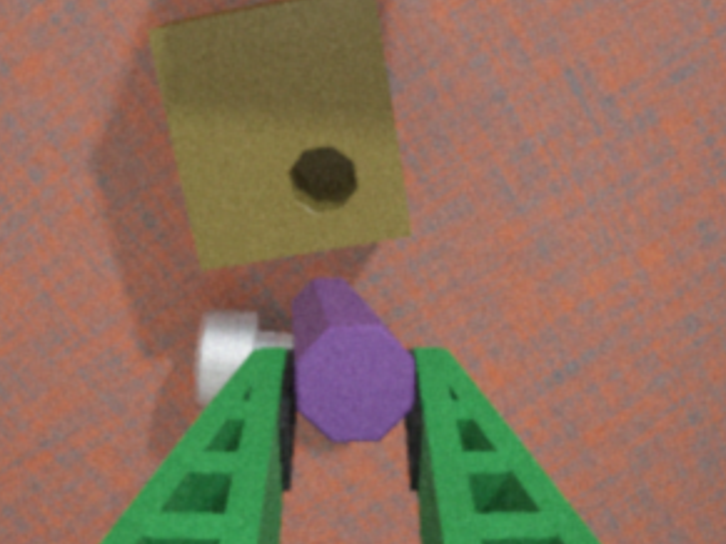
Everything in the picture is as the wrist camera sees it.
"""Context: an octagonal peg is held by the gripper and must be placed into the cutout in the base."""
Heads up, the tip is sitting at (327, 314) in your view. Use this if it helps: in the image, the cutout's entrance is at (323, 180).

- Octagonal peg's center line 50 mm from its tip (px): (345, 360)
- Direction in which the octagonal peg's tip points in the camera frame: [-0.07, -0.15, 0.99]

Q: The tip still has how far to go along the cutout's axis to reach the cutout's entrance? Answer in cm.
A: Hard to tell when looking along the axis: roughly 2.60 to 4.60 cm. A side view would help.
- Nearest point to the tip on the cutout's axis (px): (320, 227)
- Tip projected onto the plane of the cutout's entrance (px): (328, 253)

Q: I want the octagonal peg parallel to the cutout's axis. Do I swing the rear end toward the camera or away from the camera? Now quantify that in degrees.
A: Away, 16 degrees

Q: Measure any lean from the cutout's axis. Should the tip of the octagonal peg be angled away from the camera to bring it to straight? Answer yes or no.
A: no

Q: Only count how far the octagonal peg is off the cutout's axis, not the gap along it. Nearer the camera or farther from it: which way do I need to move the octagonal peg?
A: Nearer the camera.

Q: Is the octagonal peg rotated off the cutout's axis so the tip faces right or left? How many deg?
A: Left, 3 degrees
